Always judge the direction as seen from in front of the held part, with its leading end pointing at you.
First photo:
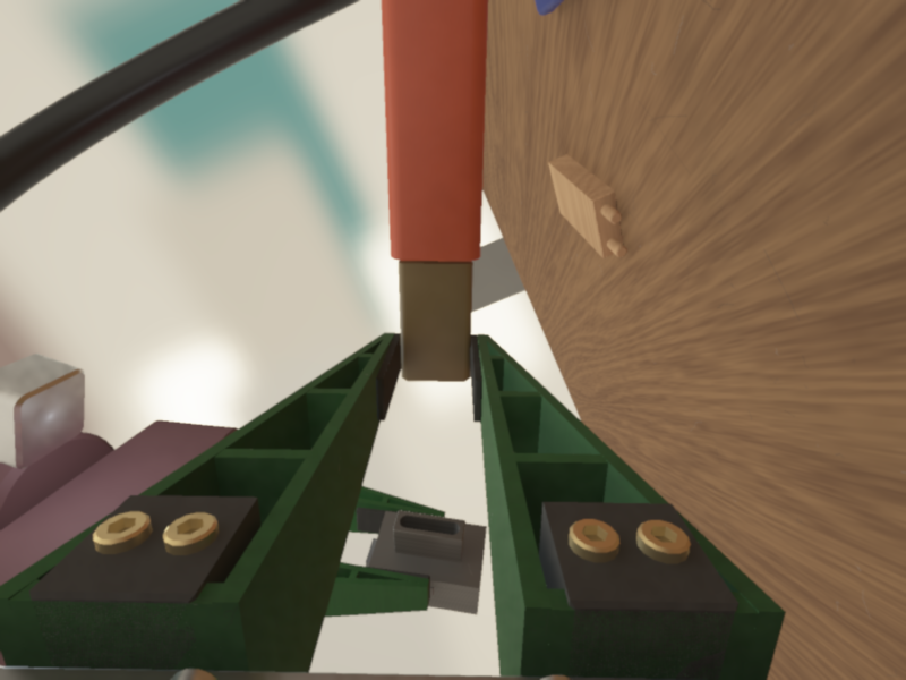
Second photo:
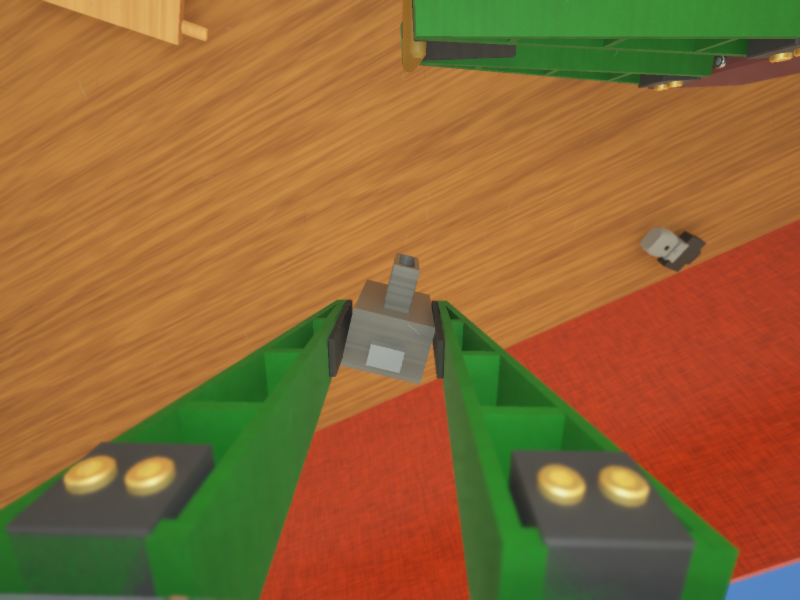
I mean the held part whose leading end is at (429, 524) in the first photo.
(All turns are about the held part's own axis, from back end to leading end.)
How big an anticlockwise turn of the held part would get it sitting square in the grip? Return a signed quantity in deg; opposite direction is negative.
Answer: -0.3
